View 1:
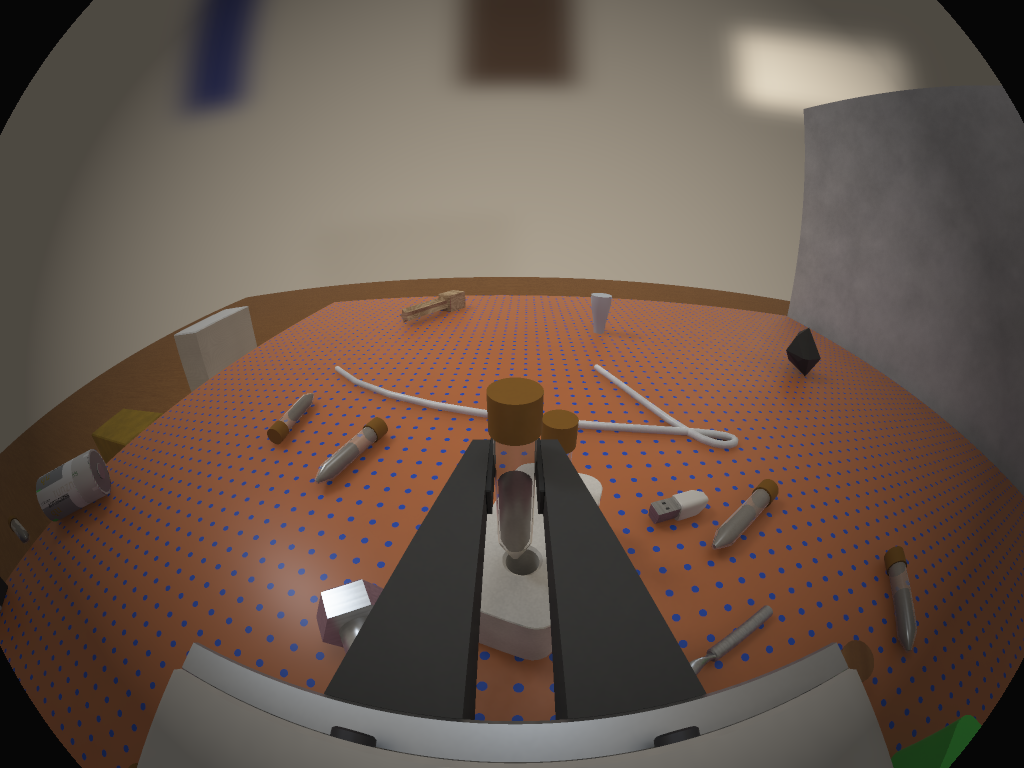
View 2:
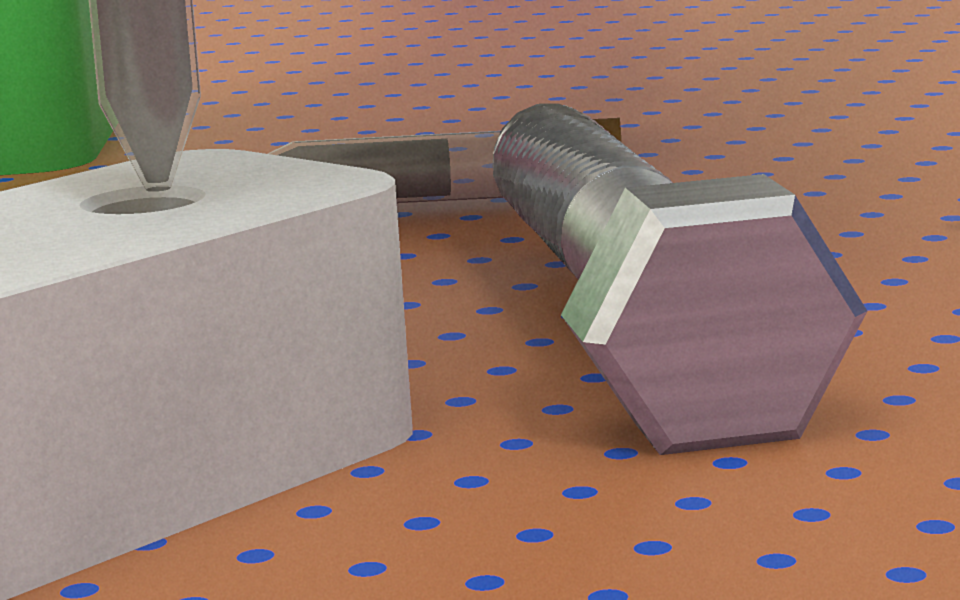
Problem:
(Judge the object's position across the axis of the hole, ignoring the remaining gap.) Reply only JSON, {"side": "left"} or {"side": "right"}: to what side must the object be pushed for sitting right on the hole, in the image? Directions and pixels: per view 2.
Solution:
{"side": "left"}

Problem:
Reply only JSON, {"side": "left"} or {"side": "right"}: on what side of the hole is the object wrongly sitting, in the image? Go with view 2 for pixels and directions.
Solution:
{"side": "right"}

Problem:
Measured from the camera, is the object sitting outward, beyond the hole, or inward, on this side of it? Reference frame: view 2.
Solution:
Inward

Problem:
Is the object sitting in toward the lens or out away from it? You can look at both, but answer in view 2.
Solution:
in
